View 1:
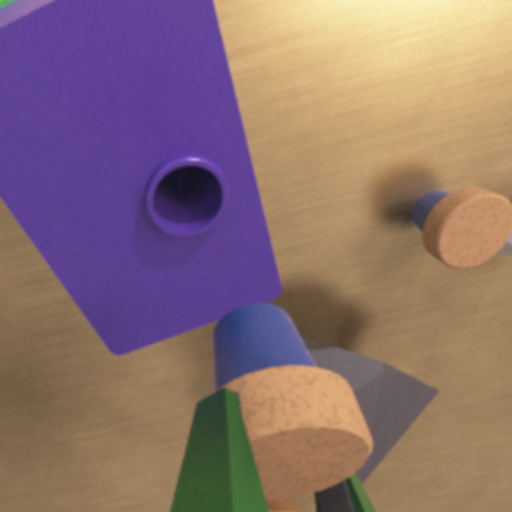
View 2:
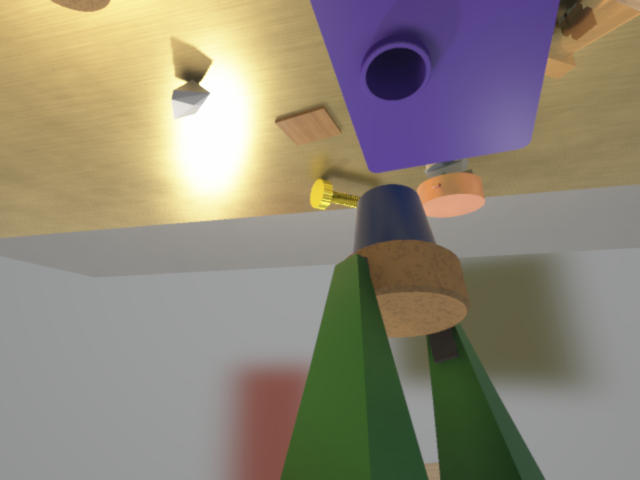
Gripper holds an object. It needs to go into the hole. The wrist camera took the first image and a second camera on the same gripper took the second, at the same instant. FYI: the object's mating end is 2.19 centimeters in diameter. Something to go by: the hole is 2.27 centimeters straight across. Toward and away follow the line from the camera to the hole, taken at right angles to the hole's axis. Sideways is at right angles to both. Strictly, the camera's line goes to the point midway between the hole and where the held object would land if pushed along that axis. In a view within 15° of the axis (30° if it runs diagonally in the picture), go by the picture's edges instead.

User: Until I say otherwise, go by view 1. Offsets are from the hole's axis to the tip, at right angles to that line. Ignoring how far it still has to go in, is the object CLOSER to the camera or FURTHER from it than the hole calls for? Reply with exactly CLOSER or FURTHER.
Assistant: FURTHER
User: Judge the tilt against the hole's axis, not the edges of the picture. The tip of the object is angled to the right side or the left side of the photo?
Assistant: It is angled to the right side.
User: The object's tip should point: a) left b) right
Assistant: a
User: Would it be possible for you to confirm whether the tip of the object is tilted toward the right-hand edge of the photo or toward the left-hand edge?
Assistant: It is tilted toward the right-hand edge.
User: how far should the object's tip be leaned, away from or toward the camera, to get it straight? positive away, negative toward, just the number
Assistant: +3°
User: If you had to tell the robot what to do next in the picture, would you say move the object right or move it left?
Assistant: I'd say move it left.
